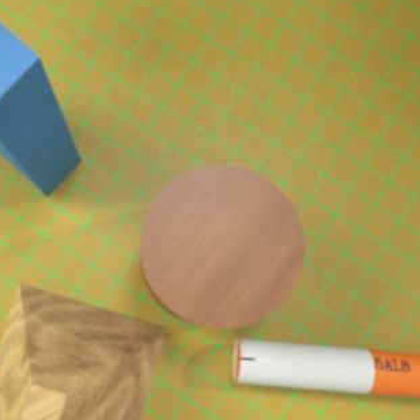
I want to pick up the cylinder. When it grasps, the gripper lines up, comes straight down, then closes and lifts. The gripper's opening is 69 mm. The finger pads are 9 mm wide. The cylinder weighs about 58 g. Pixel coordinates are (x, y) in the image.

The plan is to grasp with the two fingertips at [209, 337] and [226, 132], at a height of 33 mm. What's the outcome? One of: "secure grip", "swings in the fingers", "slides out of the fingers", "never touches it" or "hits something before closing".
secure grip
